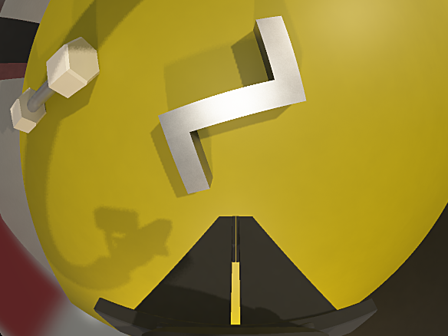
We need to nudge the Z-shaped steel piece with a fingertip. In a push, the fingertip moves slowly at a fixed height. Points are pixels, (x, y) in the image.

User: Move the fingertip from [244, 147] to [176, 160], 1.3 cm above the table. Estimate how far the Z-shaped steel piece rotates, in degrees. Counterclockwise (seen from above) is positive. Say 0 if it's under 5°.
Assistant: -16
